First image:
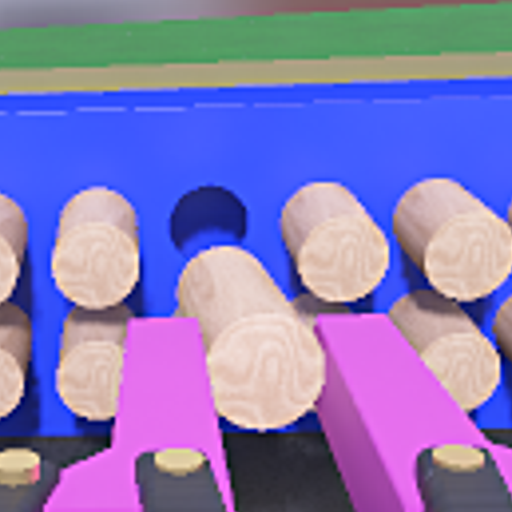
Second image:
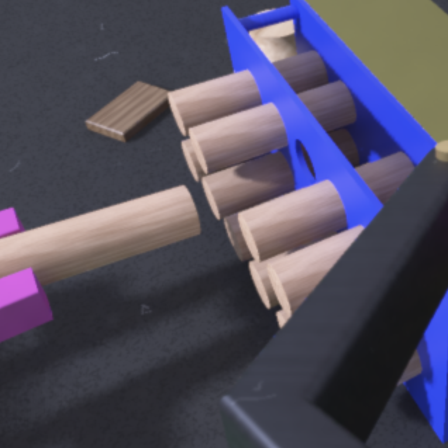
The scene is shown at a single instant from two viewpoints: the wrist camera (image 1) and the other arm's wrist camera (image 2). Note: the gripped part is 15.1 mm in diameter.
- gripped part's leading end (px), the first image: (222,292)
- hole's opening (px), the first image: (208,225)
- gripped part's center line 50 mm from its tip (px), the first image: (263,370)
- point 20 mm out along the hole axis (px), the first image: (216,252)
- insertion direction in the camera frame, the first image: [0.05, -0.44, 0.90]
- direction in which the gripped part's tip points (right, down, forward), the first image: [0.03, -0.35, 0.94]
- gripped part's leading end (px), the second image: (190,209)
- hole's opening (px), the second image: (305,161)
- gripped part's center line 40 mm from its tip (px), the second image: (38,257)
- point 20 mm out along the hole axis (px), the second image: (243,184)
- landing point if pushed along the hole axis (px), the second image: (306,167)
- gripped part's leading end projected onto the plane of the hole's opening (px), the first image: (208,238)
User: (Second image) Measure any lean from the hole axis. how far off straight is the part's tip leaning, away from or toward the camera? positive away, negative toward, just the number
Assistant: +5°
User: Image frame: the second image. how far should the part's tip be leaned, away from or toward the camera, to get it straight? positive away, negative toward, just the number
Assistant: -5°
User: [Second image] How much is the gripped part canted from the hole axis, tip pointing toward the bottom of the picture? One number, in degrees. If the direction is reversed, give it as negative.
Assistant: +3
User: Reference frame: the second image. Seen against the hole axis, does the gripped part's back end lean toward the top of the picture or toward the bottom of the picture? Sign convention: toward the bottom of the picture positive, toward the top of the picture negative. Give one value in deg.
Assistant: -3
